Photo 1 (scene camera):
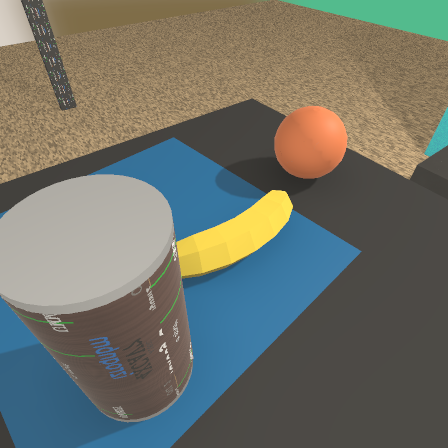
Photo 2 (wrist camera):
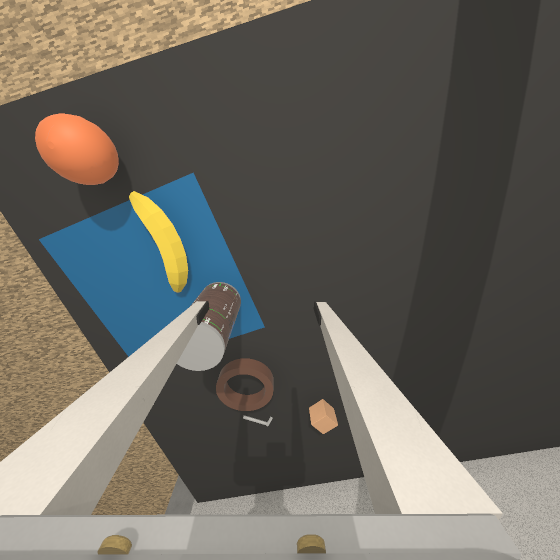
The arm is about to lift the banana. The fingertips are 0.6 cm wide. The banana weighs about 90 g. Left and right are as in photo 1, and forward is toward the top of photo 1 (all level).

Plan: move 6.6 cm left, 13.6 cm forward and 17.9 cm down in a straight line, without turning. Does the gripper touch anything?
No
